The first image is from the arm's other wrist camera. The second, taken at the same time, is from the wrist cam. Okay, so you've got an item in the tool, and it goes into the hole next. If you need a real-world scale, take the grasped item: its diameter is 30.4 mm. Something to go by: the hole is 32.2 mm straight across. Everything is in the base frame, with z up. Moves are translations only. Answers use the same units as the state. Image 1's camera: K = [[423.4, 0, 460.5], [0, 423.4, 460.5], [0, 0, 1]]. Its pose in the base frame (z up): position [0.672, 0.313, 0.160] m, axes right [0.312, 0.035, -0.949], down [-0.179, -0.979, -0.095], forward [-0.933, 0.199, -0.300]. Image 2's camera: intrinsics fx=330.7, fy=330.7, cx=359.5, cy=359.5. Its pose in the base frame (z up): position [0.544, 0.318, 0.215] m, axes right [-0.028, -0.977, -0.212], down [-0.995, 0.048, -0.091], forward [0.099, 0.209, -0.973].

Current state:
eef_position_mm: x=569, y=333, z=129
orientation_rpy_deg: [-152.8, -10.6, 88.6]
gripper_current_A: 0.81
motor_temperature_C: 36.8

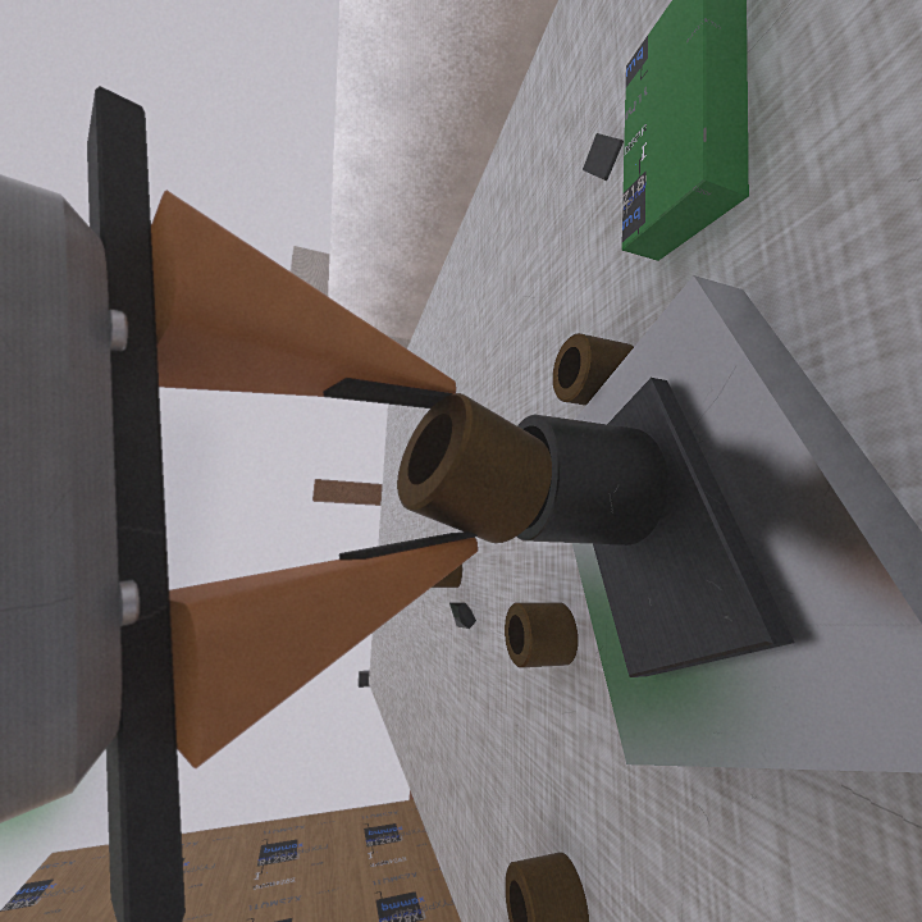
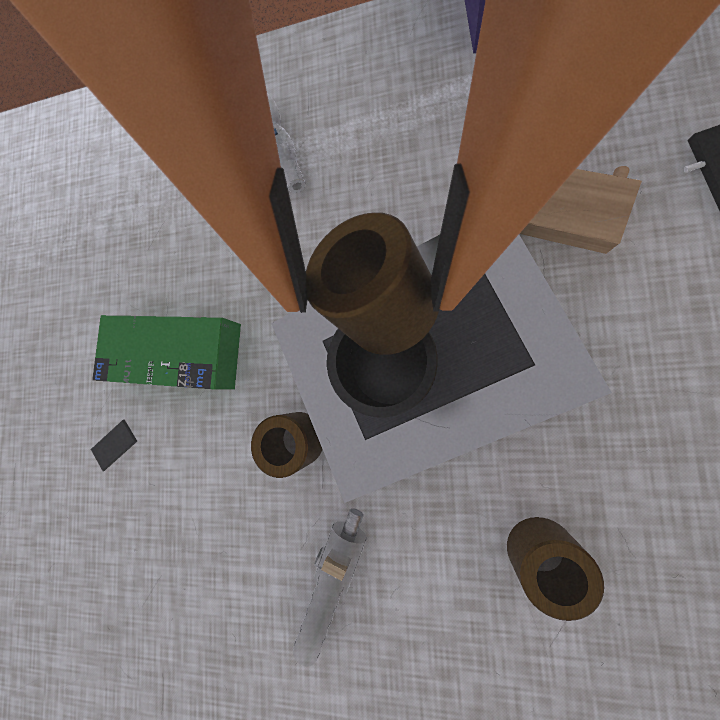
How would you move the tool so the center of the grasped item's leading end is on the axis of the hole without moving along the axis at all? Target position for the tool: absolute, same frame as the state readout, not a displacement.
x=554, y=339, z=129
